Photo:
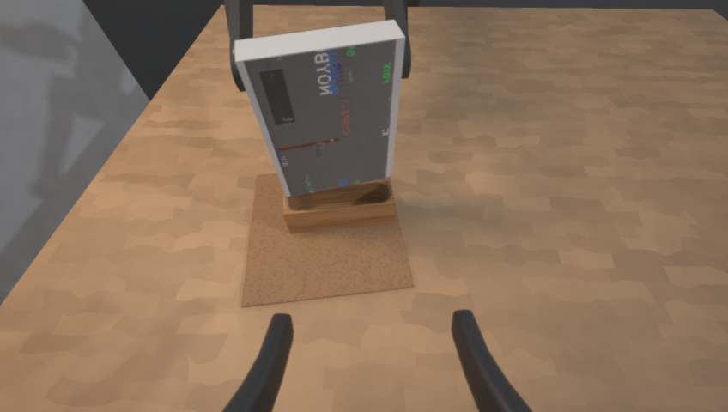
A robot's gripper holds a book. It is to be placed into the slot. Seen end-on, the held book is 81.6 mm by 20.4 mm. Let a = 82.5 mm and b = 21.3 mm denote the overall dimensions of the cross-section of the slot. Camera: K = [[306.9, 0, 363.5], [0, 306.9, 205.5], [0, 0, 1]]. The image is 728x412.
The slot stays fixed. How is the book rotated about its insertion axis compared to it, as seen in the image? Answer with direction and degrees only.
counterclockwise 7.2 degrees

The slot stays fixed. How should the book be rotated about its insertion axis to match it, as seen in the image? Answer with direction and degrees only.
clockwise 7.2 degrees

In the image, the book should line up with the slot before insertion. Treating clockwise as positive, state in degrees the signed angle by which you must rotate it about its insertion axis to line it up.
+7.2°

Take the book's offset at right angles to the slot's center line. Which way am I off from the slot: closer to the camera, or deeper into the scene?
Deeper into the scene.

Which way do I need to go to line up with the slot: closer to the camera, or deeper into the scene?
Closer to the camera.

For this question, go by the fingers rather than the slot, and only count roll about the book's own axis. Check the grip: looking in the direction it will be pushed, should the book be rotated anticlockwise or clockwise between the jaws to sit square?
It should be rotated clockwise between the jaws.

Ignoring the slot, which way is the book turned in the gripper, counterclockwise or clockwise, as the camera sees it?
It's turned counterclockwise in the gripper.
